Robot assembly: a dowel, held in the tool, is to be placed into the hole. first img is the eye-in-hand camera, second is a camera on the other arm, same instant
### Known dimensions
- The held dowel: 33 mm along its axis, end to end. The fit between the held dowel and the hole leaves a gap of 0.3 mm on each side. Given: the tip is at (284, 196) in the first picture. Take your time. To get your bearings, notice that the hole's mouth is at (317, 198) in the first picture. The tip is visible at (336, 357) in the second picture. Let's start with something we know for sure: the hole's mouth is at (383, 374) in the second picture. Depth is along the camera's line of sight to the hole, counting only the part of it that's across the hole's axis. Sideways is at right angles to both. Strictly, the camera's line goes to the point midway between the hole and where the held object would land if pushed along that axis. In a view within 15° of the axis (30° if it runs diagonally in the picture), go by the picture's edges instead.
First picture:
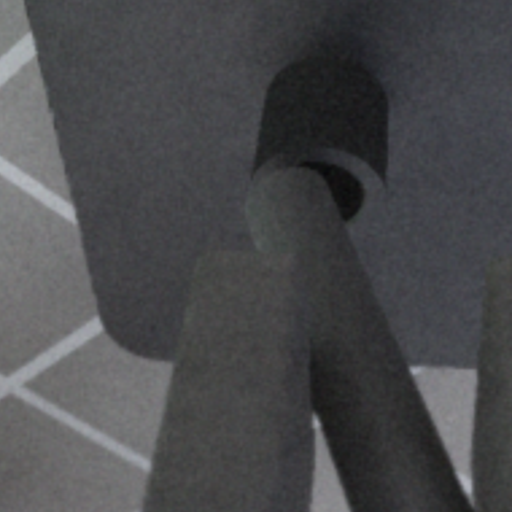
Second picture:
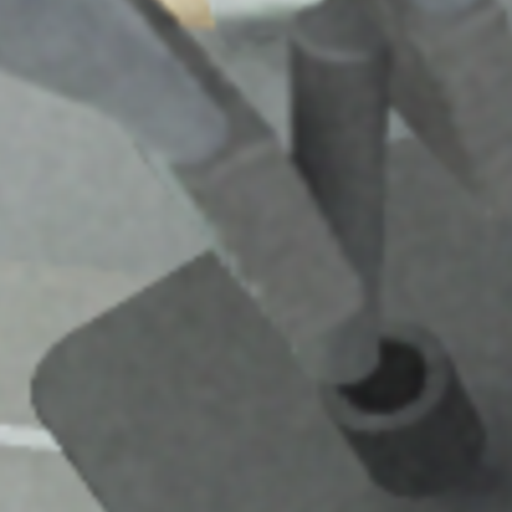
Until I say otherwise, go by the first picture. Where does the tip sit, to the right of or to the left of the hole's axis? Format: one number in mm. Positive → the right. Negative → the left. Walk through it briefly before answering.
Tip at (284, 196), hole at (317, 198)
Gap along the axis ≈ 2.2 mm
Pushed straight in, it lands at (287, 176)
Its miss has a component of 32.5 px to the left
Scale that way ≈ 12.76 px/mm
Offset = 32.5 / 12.76 = 2.5 mm
=> -2.5
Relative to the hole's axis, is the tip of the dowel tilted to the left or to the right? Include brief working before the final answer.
Tip at (284, 196)
20 mm back along its center line: (371, 413)
If it were straight, that would be at (254, 424)
The difference has a component of 115.8 px to the right
At about 16.2 px/mm, that's 115.8 / 16.2 = 7.1 mm
Its back end leans asin(7.1 / 20) = 21° that way, so its tip points to the left
=> left
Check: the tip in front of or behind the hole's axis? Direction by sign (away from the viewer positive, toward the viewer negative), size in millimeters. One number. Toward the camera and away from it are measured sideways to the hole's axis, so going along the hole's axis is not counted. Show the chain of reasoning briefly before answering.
The first picture: tip at (284, 196), hole at (317, 198)
The second picture: tip at (336, 357), hole at (383, 374)
Let g be the gap along the axis, d the offset away from the first picture's camera, and s the offset to the right in the first picture
s ≈ -2.5 mm
In the first picture it looks 0.1 mm out along the axis: 0.7 g + 0.72 d + 0.02 s = 0.1
In the second picture it looks 2.9 mm out along the axis: 0.6 g - 0.8 d + 0.01 s = 2.9
Solving: g = 2.2 mm, d = -2.0 mm
=> -2.0
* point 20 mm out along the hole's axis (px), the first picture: (296, 416)
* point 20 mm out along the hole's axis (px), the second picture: (298, 227)
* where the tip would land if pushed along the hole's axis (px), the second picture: (345, 371)
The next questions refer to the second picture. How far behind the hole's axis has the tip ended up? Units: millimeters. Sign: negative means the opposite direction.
+2.0
